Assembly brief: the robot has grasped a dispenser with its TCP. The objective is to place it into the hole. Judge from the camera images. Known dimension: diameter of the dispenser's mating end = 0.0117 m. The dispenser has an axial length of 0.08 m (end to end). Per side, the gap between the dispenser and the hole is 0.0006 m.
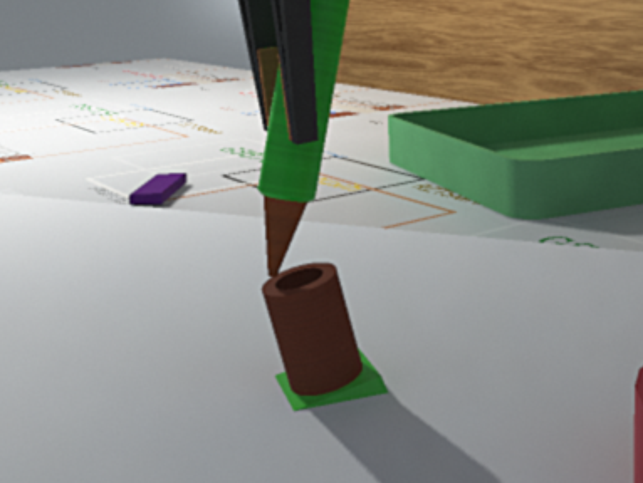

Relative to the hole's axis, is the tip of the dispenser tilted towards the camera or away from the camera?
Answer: towards

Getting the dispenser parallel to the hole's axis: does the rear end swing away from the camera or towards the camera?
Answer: towards

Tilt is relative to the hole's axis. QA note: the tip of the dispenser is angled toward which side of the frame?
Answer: Left

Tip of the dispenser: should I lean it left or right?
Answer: Right.
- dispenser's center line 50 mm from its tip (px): (305, 85)
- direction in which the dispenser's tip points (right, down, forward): [-0.17, 0.99, 0.01]
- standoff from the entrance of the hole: 2.5 mm
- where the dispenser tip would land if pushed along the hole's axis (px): (274, 284)
